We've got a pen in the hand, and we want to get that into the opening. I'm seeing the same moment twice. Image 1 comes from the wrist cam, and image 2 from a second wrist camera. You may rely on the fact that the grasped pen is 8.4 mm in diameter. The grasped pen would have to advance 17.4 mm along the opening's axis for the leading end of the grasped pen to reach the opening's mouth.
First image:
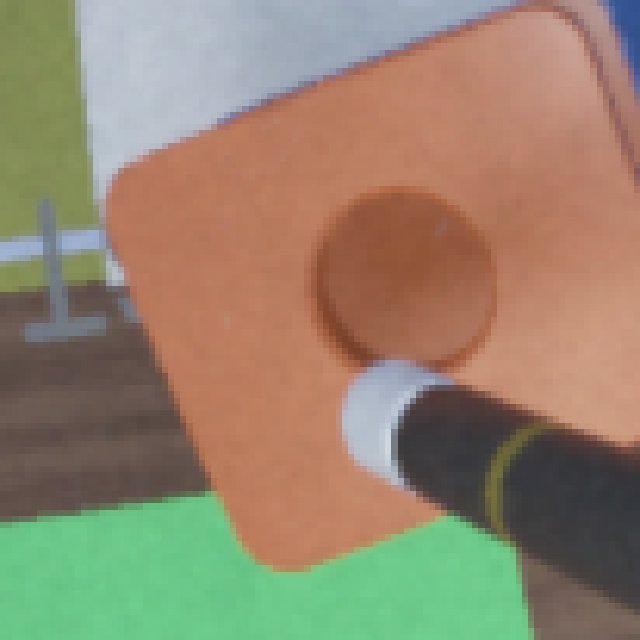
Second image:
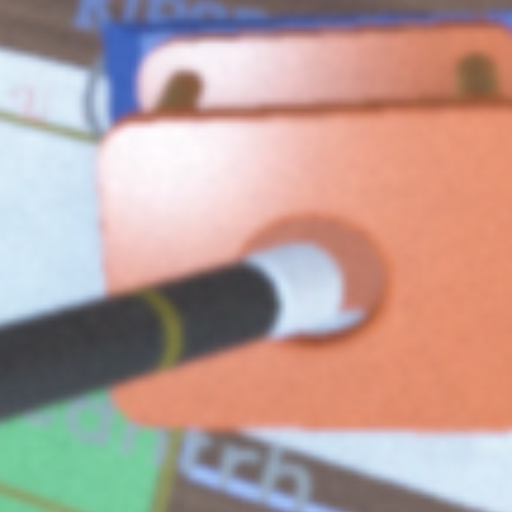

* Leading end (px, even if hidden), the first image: (390, 416)
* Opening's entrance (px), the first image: (400, 288)
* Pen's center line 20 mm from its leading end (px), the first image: (501, 469)
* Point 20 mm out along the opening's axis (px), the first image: (359, 343)
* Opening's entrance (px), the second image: (311, 284)
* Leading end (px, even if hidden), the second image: (308, 282)
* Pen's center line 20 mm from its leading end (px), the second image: (186, 318)
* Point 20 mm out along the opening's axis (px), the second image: (302, 348)
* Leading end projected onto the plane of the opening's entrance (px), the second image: (316, 231)
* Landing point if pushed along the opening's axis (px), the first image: (421, 360)
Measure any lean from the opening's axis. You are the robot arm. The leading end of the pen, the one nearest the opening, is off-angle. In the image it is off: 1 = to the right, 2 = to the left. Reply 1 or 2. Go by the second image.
1
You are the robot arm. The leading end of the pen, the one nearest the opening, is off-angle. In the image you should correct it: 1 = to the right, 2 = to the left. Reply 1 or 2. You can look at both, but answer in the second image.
2
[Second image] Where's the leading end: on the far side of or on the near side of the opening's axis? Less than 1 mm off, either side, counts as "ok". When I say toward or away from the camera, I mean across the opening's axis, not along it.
Near side
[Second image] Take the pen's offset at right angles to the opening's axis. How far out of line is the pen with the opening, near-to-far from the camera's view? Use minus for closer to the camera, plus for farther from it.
-6.1 mm
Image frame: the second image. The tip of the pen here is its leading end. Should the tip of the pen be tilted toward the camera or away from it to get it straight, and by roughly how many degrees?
Toward the camera, 3°
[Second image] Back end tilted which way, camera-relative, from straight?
Toward the camera.
